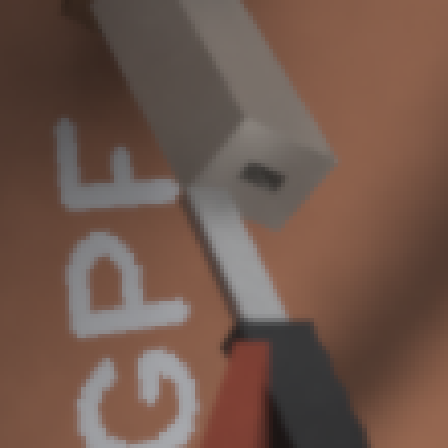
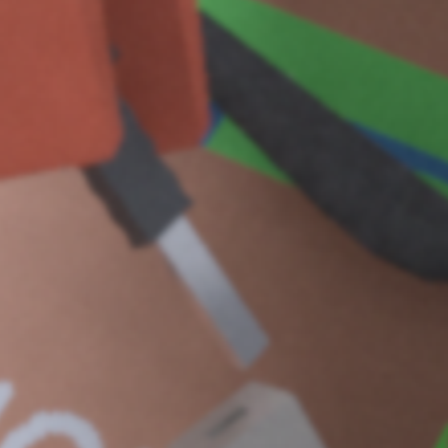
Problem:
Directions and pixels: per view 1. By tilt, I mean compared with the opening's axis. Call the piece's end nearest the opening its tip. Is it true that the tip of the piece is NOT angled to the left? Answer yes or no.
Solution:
yes
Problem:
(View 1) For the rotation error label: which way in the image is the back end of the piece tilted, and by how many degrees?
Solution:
Left, 2°
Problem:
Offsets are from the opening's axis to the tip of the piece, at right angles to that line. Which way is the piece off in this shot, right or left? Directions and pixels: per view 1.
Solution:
It's off to the left.
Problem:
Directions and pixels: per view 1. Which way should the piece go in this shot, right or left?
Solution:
It should go right.
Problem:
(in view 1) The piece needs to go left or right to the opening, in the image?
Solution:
Right
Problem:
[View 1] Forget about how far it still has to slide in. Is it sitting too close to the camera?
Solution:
Yes
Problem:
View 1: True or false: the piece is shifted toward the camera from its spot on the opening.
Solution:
True
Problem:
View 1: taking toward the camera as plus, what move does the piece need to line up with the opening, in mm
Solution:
-4.2 mm
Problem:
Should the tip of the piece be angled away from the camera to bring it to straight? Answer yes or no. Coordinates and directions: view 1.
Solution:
yes
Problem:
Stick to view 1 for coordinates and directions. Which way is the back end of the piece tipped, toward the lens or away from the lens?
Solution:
Away from the lens
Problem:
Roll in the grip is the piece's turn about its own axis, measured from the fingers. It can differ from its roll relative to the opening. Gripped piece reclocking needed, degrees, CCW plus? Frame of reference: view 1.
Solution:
+27°
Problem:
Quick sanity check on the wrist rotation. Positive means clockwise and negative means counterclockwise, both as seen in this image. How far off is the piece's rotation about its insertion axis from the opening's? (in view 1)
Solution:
-17°
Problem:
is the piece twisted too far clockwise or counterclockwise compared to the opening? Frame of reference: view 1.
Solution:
counterclockwise
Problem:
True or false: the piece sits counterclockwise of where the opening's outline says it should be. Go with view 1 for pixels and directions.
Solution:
True.
